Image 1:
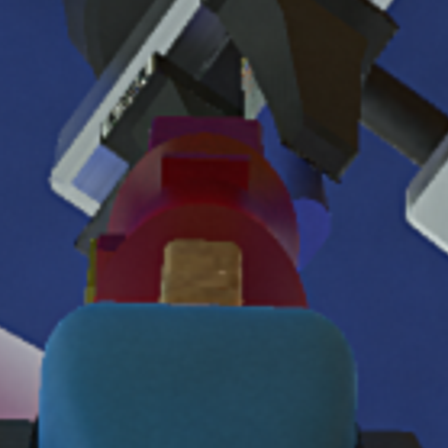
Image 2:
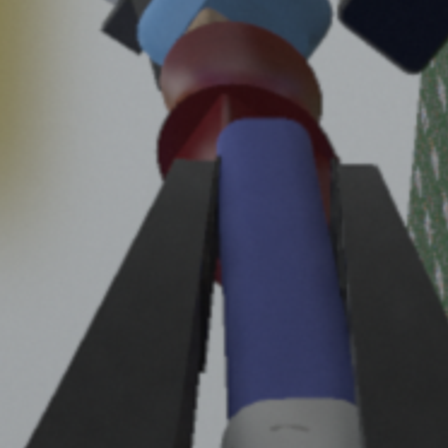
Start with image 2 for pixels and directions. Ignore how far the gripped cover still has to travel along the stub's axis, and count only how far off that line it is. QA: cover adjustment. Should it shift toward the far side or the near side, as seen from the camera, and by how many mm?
Near side, 13.5 mm

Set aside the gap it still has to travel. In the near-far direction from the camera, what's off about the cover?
It's too far from the camera.

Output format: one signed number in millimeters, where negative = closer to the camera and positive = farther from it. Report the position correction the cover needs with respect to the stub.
-13.5

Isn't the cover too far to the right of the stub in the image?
No
